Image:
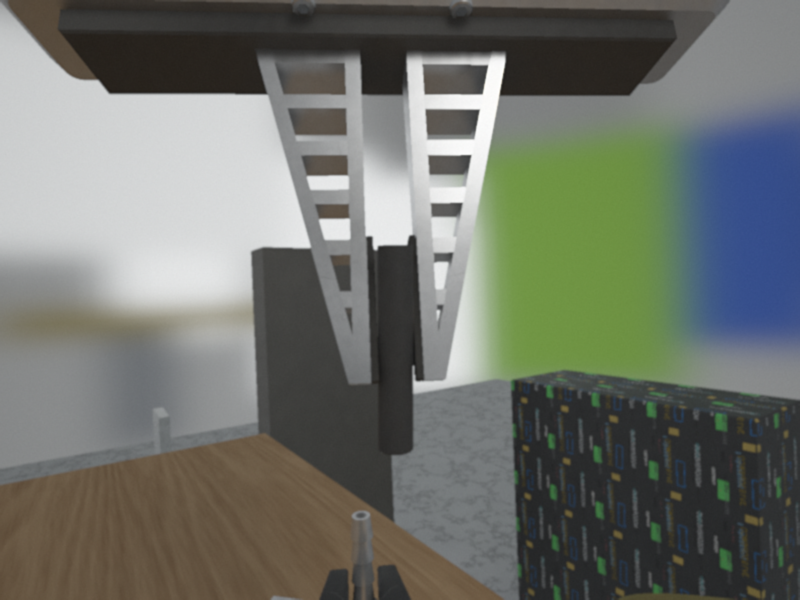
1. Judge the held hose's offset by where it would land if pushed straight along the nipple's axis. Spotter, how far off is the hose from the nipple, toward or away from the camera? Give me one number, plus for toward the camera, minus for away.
-11.1 mm

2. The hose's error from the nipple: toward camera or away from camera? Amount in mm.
Away from camera, 11.1 mm.

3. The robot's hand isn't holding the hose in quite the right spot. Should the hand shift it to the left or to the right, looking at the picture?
It should shift it to the left.
